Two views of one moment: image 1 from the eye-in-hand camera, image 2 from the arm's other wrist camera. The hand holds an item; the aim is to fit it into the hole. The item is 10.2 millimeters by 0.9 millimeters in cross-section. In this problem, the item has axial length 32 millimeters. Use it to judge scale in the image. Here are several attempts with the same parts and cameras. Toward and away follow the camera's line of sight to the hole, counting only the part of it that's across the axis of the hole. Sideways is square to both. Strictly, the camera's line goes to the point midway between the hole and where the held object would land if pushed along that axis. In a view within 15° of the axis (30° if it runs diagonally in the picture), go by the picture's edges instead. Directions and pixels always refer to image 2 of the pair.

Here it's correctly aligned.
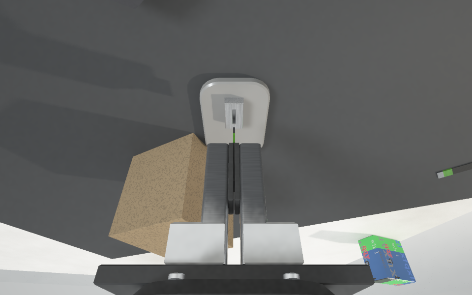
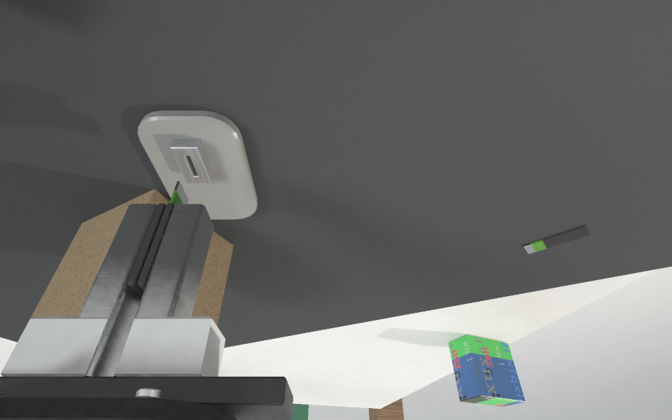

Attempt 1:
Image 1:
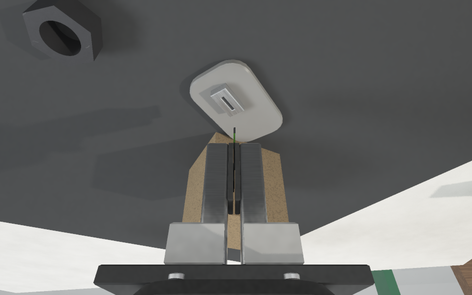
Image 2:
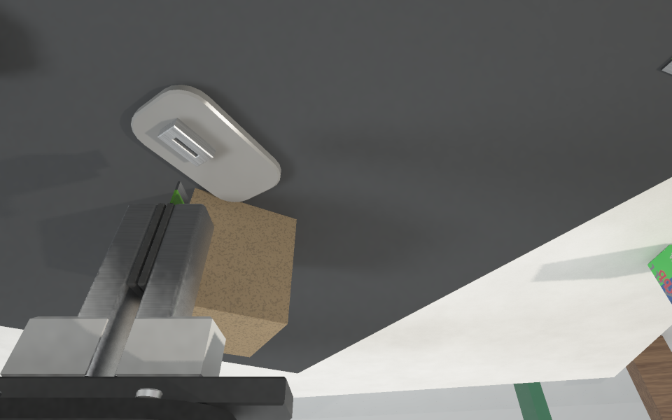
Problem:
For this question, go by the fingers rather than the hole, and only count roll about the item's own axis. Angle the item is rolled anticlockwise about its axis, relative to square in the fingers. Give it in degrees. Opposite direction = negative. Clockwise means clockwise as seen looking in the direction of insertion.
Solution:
0

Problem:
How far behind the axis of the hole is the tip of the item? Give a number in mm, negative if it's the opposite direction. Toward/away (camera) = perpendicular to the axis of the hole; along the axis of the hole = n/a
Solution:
0

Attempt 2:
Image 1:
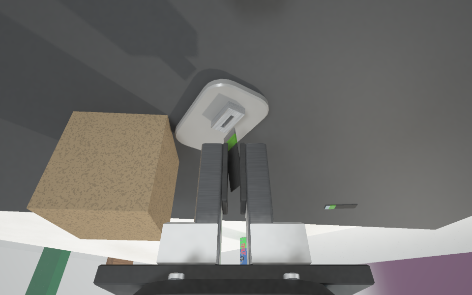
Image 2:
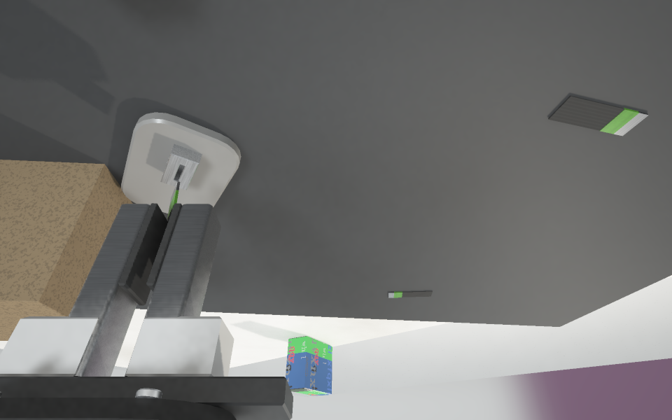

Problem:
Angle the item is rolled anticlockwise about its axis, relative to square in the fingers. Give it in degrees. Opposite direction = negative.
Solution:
-32

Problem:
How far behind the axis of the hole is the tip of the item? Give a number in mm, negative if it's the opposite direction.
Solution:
-1

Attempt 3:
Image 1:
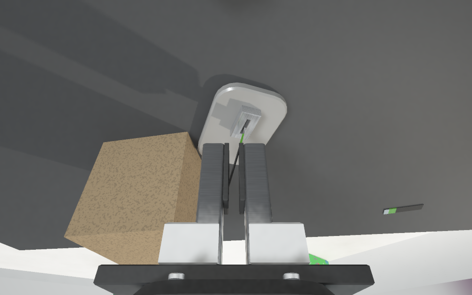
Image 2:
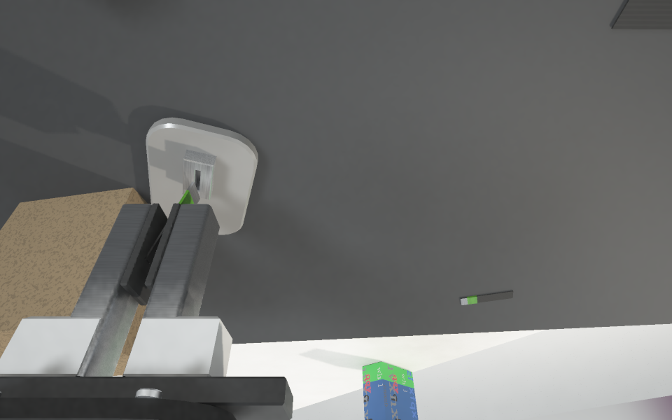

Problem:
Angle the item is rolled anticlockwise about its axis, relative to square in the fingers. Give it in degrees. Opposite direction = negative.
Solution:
-6

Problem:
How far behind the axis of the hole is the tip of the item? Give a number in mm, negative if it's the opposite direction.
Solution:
3
